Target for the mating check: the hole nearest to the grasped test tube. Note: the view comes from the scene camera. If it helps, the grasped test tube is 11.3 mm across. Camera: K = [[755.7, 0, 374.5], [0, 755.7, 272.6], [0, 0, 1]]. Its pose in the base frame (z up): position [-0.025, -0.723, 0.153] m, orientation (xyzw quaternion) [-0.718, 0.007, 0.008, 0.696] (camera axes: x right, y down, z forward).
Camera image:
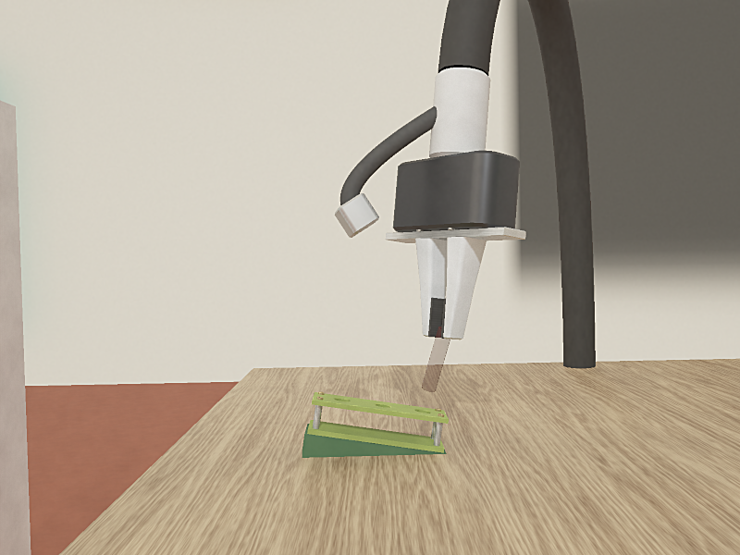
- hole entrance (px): x=423, y=411
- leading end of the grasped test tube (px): x=428, y=389
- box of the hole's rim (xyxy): [415, 409, 430, 413]
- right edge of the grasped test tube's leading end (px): x=434, y=391
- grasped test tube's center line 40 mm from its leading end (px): x=442, y=340
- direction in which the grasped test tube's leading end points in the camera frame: [-0.26, 0.95, 0.18]
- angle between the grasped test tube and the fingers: 16.7 degrees
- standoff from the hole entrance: 17.1 mm
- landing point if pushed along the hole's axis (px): x=424, y=411
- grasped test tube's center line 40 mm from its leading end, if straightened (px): x=435, y=338
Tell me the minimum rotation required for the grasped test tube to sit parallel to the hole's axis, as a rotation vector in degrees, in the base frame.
[-9, -7, 1]
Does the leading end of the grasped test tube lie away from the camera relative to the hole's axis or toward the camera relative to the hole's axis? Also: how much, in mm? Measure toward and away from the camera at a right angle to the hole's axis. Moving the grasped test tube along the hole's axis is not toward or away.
Unclear from this view: probably between 4.0 mm toward and 12.0 mm away. I'd look again from closer, or from another side.
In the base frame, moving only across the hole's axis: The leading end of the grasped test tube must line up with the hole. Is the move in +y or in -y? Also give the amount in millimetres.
Hard to tell from this view: somewhere between 6.0 mm -y and 9.0 mm +y. A closer look or another angle would help.
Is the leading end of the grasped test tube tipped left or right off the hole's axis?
left
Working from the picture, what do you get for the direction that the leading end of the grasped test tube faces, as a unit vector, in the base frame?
[-0.27, 0.15, -0.95]
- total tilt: 10.9 degrees
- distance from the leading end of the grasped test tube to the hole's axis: 1.5 mm
